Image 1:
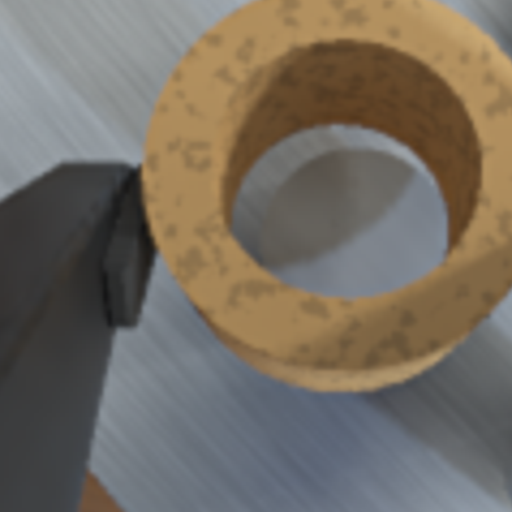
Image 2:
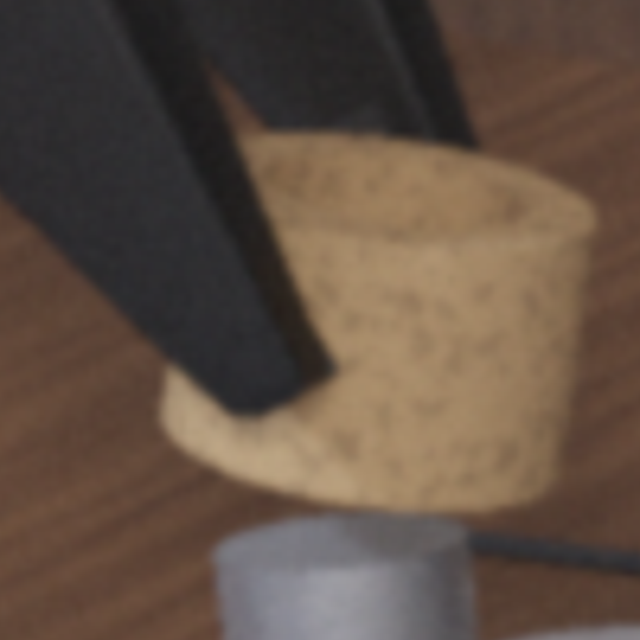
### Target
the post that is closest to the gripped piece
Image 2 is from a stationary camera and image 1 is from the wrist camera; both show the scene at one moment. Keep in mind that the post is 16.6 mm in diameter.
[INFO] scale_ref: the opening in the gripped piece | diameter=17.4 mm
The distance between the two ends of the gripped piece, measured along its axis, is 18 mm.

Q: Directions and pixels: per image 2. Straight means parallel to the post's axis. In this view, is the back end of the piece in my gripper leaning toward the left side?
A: No
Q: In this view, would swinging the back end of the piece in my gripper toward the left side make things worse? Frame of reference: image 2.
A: No
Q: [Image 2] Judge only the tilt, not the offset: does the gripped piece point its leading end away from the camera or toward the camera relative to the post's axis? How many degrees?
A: Away, 6°
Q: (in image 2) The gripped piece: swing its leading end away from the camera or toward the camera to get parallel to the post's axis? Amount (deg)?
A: Toward, 6°
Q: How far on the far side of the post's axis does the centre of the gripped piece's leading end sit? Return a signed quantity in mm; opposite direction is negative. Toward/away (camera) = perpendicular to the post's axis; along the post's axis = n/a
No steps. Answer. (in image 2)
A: 1
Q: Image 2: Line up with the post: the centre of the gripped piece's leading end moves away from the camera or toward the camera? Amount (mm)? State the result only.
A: Toward, 1 mm
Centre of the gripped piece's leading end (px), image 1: (339, 228)
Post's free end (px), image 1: (357, 243)
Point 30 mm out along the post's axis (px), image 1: (374, 262)
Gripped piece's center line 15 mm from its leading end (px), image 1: (346, 175)
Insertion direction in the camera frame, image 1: [-0.02, 0.17, 0.99]
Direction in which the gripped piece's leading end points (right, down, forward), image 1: [-0.03, 0.41, 0.91]
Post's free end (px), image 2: (340, 541)
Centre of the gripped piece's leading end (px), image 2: (360, 446)
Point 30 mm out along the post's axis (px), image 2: (291, 92)
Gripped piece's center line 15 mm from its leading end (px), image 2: (389, 228)
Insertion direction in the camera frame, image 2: [0.11, 0.99, 0.06]
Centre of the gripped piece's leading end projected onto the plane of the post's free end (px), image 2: (369, 535)
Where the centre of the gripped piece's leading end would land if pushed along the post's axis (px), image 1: (338, 226)
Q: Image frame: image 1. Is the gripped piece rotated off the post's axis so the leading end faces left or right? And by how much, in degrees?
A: Left, 1°
